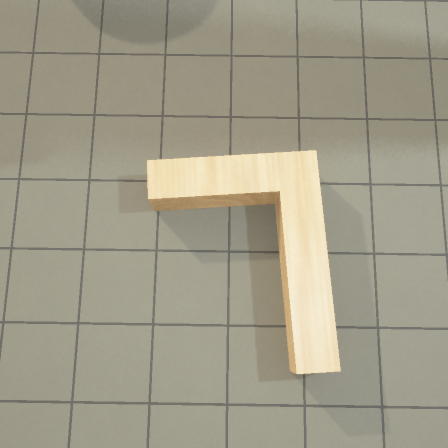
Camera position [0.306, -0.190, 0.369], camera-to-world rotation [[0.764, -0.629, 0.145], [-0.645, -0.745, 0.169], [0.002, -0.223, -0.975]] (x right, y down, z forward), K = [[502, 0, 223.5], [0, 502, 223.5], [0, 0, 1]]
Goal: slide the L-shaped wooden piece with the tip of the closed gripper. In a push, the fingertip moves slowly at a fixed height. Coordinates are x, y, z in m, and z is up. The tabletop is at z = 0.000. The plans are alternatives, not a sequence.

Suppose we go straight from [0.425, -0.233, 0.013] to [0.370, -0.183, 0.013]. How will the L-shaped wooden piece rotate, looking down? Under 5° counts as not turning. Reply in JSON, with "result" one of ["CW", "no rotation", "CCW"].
{"result": "CW"}

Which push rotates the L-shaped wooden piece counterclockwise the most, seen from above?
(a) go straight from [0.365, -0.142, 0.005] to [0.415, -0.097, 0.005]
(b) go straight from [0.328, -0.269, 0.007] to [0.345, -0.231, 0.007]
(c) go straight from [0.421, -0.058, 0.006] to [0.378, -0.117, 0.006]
(c)

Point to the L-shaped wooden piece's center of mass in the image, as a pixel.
[268, 230]
